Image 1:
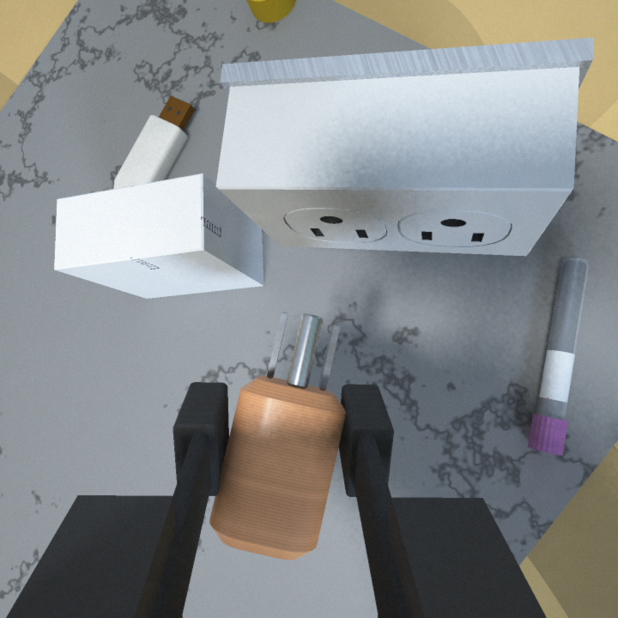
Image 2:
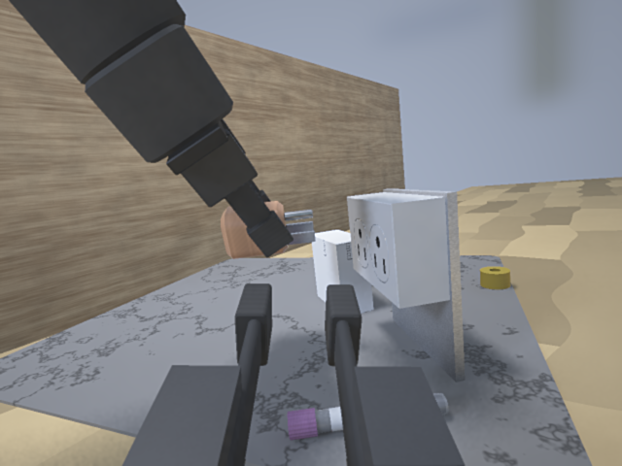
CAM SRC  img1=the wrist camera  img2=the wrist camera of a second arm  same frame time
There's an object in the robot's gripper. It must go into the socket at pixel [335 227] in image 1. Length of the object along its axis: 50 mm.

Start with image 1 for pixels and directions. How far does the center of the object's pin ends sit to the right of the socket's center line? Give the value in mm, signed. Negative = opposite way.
-3.5
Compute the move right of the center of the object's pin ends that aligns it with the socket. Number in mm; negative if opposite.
3.5
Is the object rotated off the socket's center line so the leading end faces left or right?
right
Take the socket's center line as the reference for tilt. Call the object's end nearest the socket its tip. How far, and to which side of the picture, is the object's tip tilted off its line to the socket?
6° to the right
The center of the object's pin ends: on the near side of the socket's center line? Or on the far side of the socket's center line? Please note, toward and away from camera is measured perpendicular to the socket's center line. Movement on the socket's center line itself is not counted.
near side
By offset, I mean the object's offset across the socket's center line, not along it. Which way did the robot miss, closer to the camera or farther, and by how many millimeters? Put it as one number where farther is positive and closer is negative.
-15.1 mm
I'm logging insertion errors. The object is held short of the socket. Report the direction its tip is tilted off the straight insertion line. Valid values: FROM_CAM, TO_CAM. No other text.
TO_CAM
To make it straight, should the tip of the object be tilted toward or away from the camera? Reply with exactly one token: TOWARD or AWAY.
AWAY
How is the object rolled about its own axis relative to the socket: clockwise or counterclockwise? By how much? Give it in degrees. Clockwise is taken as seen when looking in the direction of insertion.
clockwise, 17°
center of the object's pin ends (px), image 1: [311, 317]
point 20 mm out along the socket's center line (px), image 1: [327, 300]
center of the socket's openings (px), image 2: [360, 243]
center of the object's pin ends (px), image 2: [313, 223]
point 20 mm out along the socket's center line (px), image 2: [327, 248]
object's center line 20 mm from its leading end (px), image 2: [278, 227]
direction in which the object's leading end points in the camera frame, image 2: [0.99, -0.12, 0.03]
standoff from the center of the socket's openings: 26.7 mm
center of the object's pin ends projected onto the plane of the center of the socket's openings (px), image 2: [358, 217]
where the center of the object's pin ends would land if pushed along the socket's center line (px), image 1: [324, 206]
